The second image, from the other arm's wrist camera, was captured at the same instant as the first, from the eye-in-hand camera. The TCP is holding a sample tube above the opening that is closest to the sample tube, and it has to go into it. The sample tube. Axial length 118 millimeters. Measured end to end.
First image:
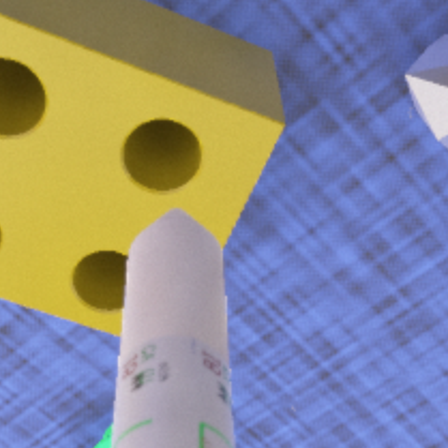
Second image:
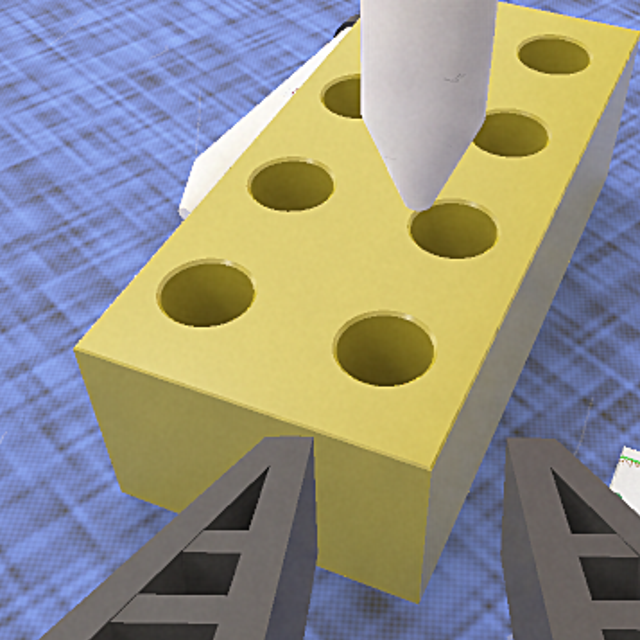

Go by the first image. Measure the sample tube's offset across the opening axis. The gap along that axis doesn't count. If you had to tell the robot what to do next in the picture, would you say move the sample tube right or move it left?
I'd say move it left.

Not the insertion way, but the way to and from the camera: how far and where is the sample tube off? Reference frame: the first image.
5 mm too close to the camera
